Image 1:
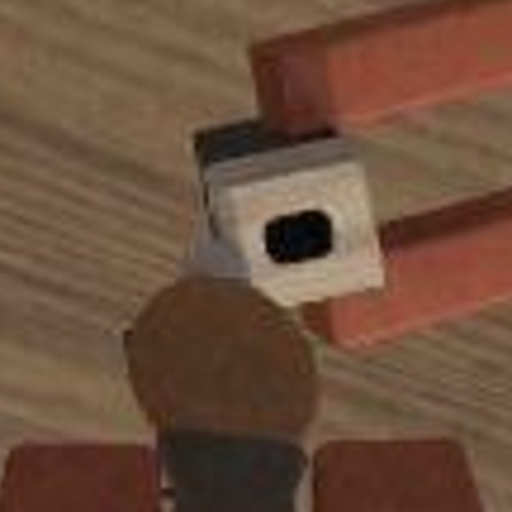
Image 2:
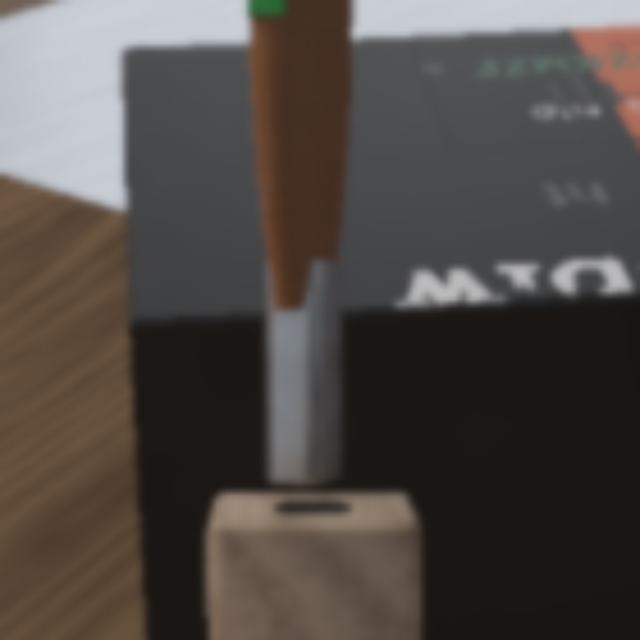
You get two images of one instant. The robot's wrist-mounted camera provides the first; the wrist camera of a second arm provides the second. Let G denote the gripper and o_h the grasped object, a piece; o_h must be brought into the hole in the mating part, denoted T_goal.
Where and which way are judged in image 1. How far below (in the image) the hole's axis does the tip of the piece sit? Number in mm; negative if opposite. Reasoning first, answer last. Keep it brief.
Tip at (214, 262), hole at (298, 237)
Gap along the axis ≈ 0.7 mm
Pushed straight in, it lands at (214, 260)
Its miss has a component of 21.8 px toward the bottom of the picture
Scale that way ≈ 11.33 px/mm
Offset = 21.8 / 11.33 = 1.9 mm
Answer: 1.9
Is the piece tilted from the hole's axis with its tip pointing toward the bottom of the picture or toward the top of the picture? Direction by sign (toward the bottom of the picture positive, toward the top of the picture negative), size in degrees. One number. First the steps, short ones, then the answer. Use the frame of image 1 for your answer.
Tip at (214, 262)
50 mm back along its center line: (228, 433)
If it were straight, that would be at (261, 423)
The difference has a component of 9.9 px toward the bottom of the picture
At about 15.02 px/mm, that's 9.9 / 15.02 = 0.7 mm
Its back end leans asin(0.7 / 50) = 1° that way, so its tip points toward the top of the picture
Answer: -1
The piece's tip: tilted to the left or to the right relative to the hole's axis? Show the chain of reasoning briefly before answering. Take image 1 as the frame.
Tip at (214, 262)
50 mm back along its center line: (228, 433)
If it were straight, that would be at (261, 423)
The difference has a component of 32.9 px to the left
At about 15.87 px/mm, that's 32.9 / 15.87 = 2.1 mm
Its back end leans asin(2.1 / 50) = 2° that way, so its tip points to the right
Answer: Right
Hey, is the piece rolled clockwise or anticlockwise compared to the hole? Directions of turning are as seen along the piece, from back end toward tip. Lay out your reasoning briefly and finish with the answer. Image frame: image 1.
Across its tip, its midline runs from (183, 258) to (245, 266)
Matched to the hole, that would run from (184, 268) to (245, 256)
So it's rolled about 19° clockwise
Answer: Clockwise
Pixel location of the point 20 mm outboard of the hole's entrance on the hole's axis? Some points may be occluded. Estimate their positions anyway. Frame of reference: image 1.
(324, 287)
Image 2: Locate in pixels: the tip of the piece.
(304, 480)
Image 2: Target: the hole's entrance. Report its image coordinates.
(313, 507)
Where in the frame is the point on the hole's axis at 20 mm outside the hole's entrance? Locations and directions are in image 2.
(313, 168)
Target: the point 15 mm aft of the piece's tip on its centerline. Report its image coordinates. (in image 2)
(303, 241)
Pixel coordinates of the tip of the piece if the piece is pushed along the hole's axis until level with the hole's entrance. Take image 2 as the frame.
(304, 491)
